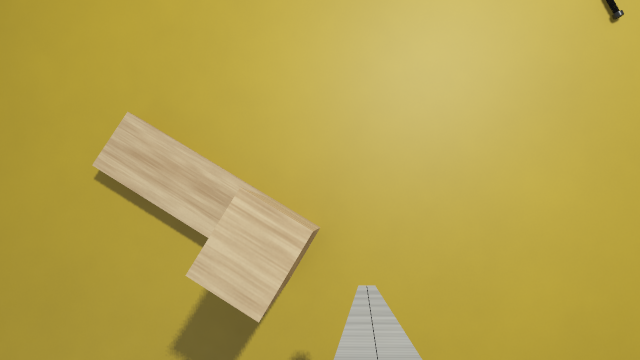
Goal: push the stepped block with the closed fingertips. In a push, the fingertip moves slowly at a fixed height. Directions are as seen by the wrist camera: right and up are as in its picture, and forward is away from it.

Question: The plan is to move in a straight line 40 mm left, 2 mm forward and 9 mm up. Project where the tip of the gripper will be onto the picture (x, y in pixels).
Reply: (239, 270)

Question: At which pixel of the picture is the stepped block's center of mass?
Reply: (237, 222)

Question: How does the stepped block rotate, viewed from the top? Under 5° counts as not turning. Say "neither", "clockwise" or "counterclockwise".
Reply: clockwise
